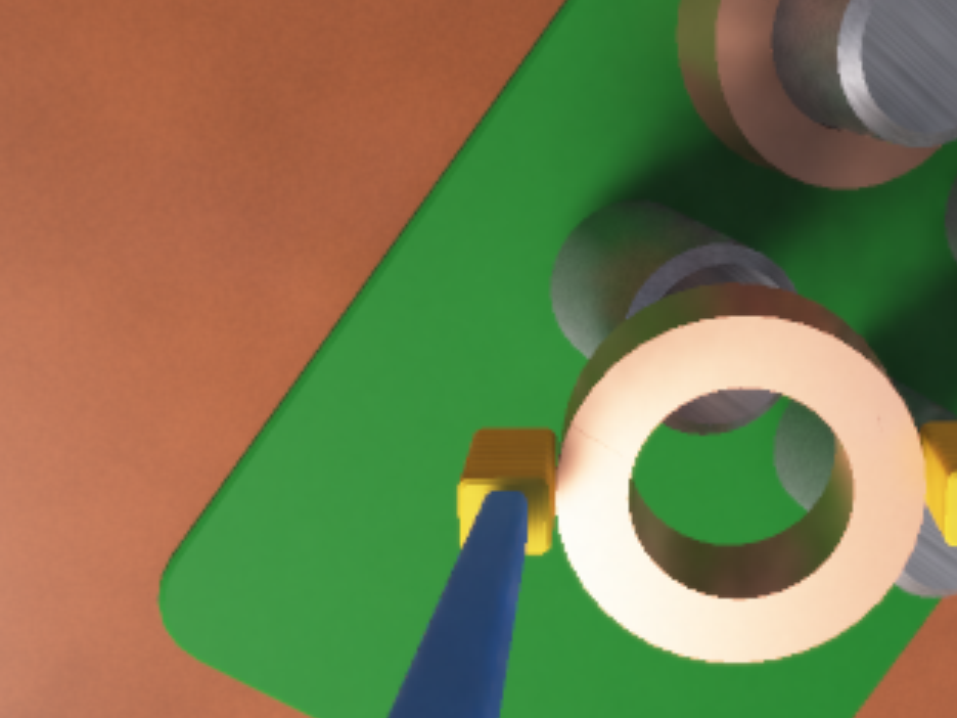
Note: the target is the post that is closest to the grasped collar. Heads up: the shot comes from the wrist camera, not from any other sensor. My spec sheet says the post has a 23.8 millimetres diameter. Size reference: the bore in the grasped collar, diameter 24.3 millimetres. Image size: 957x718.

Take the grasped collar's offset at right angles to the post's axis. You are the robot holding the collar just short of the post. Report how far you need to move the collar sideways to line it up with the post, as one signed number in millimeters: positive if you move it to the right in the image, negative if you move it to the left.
+1.7 mm
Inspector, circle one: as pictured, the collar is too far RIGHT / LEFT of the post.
Left
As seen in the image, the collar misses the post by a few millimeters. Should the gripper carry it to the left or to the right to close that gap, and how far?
To the right, 1.7 mm
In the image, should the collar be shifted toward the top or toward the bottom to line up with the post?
Toward the top
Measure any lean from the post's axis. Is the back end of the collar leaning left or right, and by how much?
Left, 18°
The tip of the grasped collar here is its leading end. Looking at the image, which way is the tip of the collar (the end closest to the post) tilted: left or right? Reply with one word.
right
